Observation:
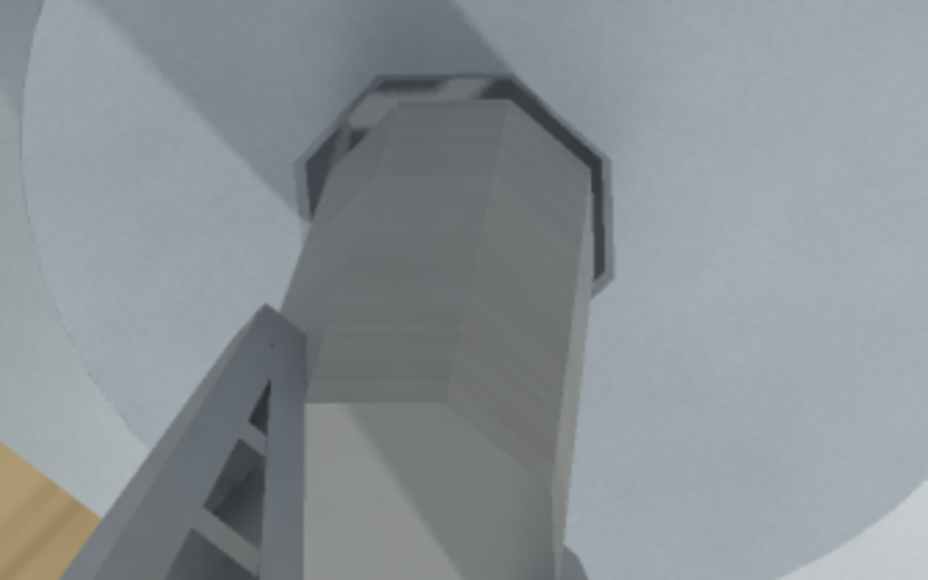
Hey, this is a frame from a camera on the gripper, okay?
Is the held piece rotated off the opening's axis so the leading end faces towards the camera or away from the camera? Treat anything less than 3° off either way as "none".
none

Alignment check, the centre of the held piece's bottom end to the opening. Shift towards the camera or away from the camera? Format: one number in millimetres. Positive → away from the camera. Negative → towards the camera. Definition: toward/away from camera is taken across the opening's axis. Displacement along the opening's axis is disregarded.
1.1
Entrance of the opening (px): (454, 221)
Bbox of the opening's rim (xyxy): [305, 82, 604, 350]
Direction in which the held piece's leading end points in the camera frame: [0.13, -0.50, 0.86]
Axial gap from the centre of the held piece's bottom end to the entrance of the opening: 1.4 mm
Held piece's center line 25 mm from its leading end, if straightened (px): (429, 349)
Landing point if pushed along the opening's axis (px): (464, 213)
